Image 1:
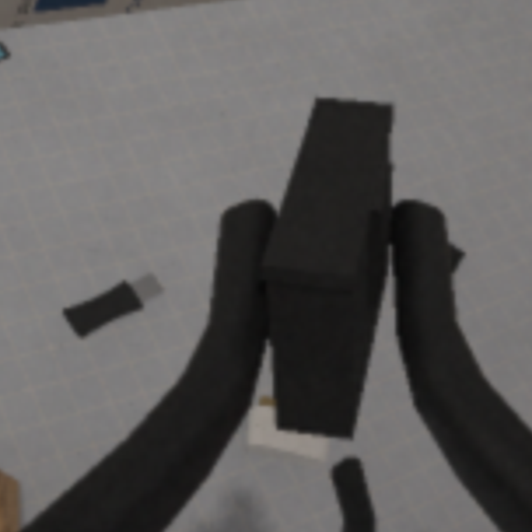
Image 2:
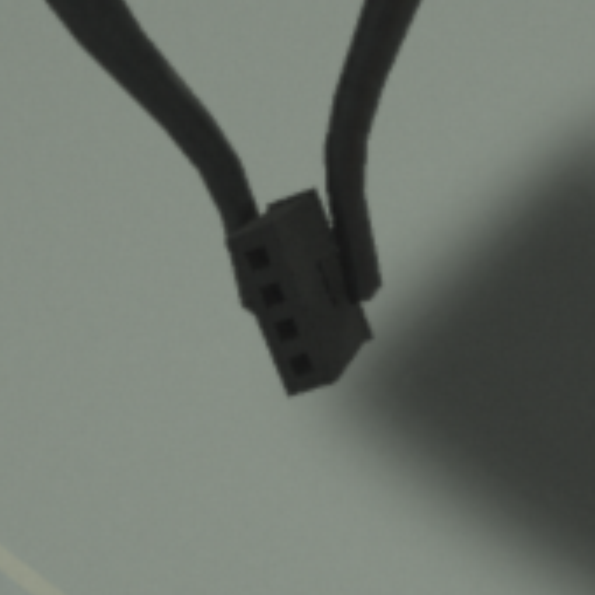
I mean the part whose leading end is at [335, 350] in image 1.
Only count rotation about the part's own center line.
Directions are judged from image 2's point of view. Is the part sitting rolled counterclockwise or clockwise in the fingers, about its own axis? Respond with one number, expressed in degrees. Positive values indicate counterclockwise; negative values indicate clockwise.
10.0
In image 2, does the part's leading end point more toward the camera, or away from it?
toward
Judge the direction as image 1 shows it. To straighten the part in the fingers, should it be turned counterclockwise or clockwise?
counterclockwise
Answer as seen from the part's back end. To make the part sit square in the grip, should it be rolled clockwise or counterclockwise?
counterclockwise
